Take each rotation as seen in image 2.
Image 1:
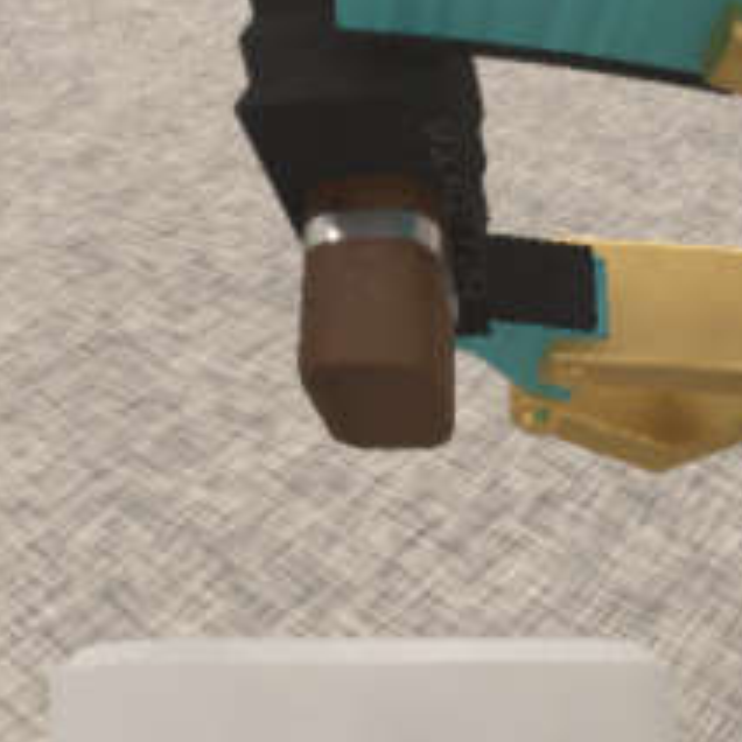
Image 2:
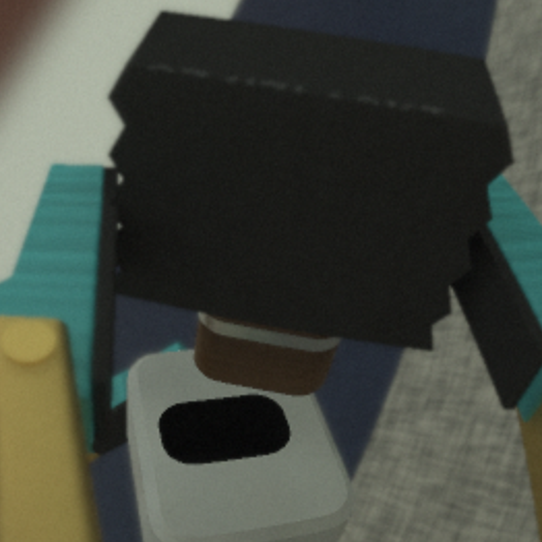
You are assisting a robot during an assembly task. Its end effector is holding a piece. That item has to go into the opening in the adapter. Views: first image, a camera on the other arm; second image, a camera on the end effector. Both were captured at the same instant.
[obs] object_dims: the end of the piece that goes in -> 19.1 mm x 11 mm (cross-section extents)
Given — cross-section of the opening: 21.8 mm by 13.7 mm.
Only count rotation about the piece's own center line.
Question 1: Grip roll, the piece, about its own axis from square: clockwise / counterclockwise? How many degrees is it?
clockwise, 16 degrees
